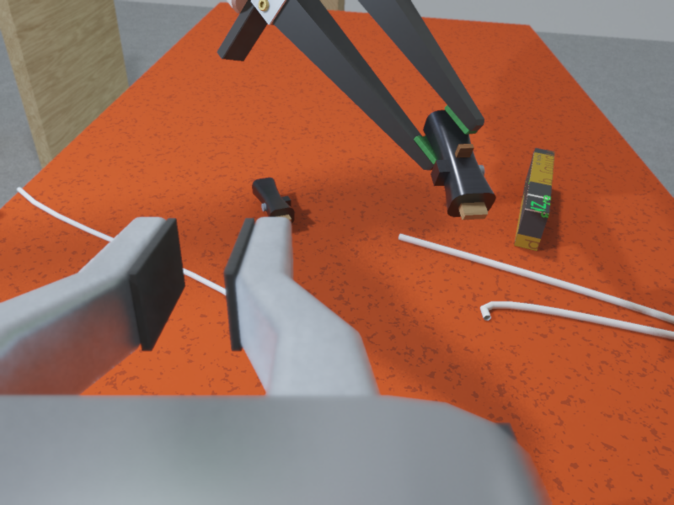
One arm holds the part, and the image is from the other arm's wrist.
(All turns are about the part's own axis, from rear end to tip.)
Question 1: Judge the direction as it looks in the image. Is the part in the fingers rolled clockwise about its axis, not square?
No
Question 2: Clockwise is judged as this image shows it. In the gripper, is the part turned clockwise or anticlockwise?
Anticlockwise
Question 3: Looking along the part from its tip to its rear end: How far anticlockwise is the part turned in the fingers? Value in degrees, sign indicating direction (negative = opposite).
31
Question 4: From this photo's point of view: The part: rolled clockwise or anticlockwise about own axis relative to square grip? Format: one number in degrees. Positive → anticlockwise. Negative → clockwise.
31
